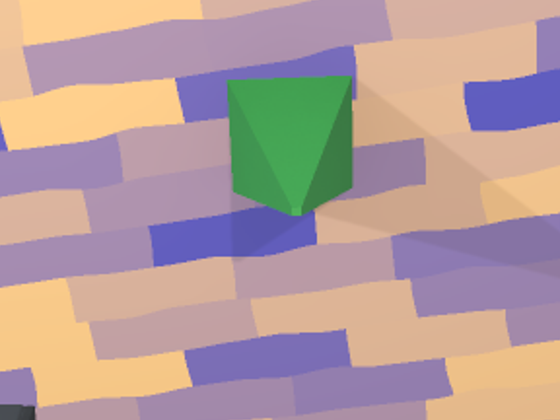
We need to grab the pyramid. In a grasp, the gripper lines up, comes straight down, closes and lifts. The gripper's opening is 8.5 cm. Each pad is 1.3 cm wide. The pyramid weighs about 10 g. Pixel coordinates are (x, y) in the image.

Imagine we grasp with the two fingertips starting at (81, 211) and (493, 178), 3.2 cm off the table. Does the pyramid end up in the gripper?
Yes.
